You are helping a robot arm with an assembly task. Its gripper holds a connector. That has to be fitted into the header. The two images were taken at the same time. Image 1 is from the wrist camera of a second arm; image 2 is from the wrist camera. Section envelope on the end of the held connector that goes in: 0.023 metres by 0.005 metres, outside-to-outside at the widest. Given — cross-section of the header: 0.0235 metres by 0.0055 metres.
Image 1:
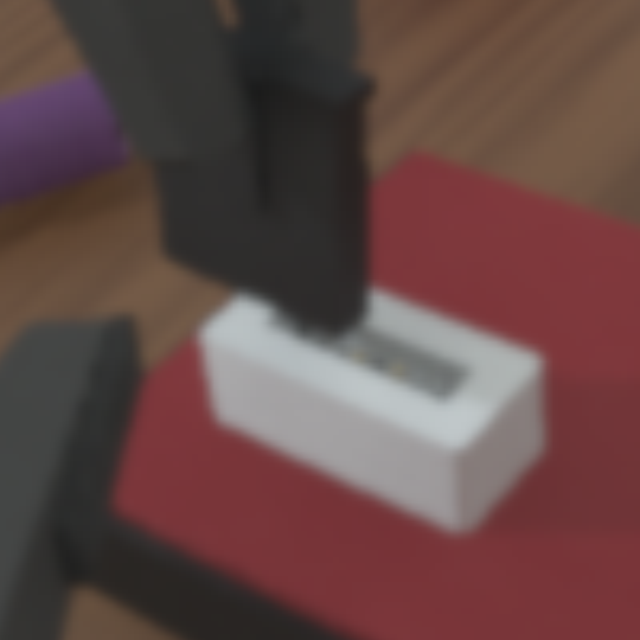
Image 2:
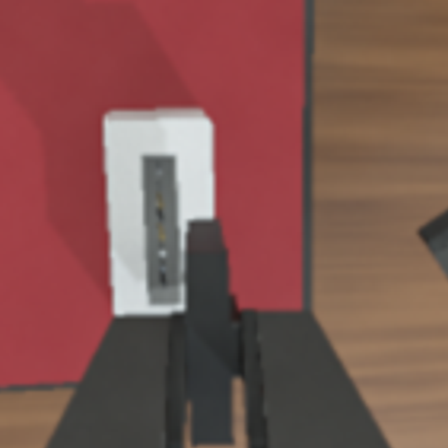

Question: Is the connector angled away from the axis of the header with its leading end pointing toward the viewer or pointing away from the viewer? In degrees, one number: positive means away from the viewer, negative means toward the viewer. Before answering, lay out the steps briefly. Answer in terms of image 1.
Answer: Leading end at (263, 289)
20 mm back along its center line: (254, 117)
If it were straight, that would be at (238, 120)
The difference has a component of 2.1 px away from the viewer
At about 5.69 px/mm, that's 2.1 / 5.69 = 0.4 mm
Its tail end leans asin(0.4 / 20) = 1° that way, so its leading end points toward the viewer
=> -1
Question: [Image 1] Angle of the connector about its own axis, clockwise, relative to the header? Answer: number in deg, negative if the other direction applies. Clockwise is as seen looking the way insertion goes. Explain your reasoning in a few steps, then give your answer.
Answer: Across its leading end, its midline runs from (178, 250) to (355, 331)
Matched to the header, that would run from (179, 250) to (355, 331)
So it's rolled about 0°
=> 0
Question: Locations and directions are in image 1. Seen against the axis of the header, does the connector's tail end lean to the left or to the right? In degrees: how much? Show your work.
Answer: Leading end at (263, 289)
20 mm back along its center line: (254, 117)
If it were straight, that would be at (238, 120)
The difference has a component of 16.1 px to the right
At about 10.76 px/mm, that's 16.1 / 10.76 = 1.5 mm
Its tail end leans asin(1.5 / 20) = 4° that way, so its leading end points to the left
=> Right, 4°
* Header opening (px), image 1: (366, 346)
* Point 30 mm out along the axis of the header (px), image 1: (340, 97)
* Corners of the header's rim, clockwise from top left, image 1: (262, 323), (294, 295), (476, 370), (445, 402)
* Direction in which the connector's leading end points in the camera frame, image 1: [-0.05, 0.79, 0.61]
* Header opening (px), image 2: (162, 232)
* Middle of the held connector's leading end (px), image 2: (205, 295)
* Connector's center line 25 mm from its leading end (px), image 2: (208, 346)
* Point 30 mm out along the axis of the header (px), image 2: (172, 288)
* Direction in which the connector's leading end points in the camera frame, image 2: [-0.04, -0.27, 0.96]
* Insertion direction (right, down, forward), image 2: [-0.10, -0.30, 0.95]
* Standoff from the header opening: 8.2 mm
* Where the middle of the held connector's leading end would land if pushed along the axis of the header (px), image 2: (201, 280)
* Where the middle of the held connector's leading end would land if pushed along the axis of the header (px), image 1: (273, 351)
